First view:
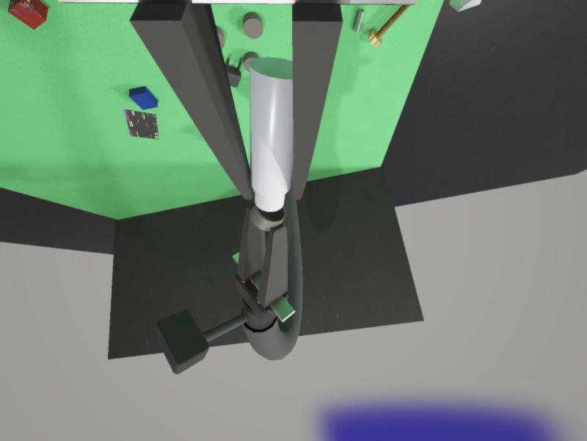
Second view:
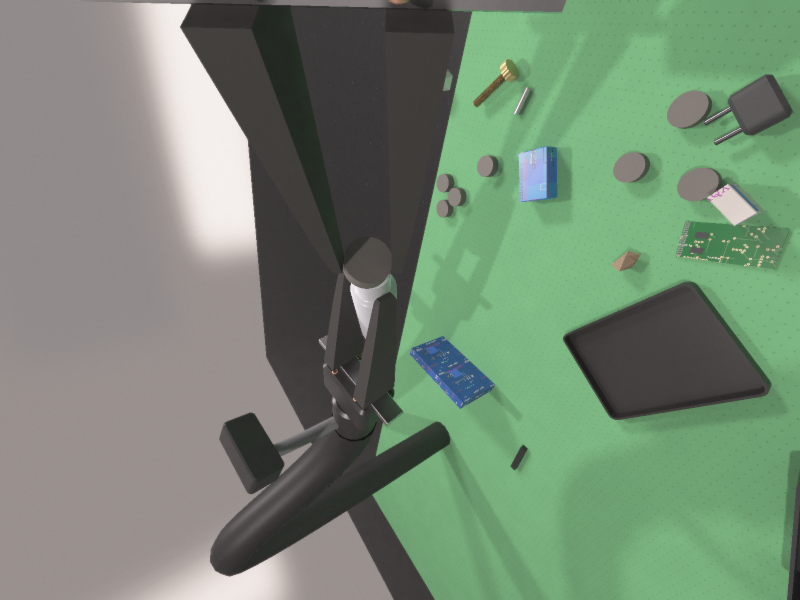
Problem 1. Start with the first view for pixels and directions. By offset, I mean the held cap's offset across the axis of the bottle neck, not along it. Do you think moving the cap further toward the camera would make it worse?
Yes

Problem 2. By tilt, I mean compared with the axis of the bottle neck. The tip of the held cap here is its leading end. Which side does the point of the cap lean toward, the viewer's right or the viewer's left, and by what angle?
The viewer's right, 18°

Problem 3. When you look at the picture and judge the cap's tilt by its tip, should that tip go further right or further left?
The tip should go further left.

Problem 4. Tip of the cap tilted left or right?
Right

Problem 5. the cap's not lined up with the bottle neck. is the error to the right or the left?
to the right

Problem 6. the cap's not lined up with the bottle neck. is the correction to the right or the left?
to the left
